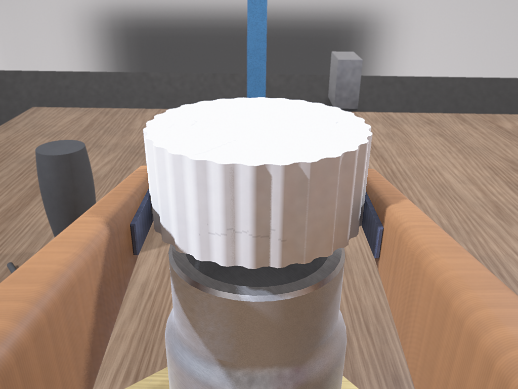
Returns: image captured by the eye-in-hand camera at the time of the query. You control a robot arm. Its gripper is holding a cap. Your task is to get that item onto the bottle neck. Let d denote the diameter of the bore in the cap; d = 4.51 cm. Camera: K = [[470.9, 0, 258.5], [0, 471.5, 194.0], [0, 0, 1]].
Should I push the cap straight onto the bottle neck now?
Yes. It's lined up and straight, so guide it straight on.
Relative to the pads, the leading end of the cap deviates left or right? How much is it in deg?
0°
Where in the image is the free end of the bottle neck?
(257,243)
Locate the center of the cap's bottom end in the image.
(257,210)
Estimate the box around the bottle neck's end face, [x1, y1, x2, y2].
[172, 206, 341, 295]
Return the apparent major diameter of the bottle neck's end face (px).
169
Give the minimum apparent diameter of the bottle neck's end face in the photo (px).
89
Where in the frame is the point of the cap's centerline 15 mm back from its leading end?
(257,150)
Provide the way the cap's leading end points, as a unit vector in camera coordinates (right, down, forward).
[-0.01, 0.90, 0.43]
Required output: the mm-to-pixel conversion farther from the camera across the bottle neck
2.1
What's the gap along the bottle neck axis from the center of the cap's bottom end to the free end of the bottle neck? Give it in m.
0.0092 m
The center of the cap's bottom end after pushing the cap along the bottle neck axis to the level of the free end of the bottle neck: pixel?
(257,243)
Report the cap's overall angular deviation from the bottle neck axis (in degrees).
0
